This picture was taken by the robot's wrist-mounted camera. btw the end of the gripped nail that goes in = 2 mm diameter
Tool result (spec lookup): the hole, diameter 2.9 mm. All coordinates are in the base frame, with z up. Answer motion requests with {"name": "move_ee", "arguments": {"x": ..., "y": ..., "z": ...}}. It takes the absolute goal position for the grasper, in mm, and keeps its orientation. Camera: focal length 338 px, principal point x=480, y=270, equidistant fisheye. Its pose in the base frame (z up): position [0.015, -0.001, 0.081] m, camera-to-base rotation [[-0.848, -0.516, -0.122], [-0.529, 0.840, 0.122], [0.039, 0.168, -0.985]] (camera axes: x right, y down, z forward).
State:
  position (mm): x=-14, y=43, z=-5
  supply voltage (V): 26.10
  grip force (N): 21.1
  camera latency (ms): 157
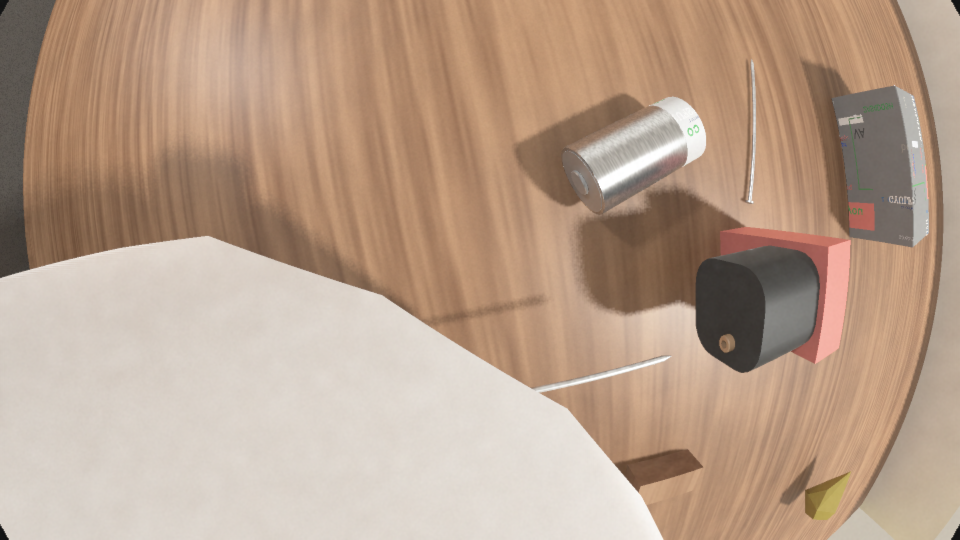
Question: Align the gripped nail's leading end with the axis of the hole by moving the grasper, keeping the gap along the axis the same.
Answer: {"name": "move_ee", "arguments": {"x": -15, "y": 44, "z": -4}}
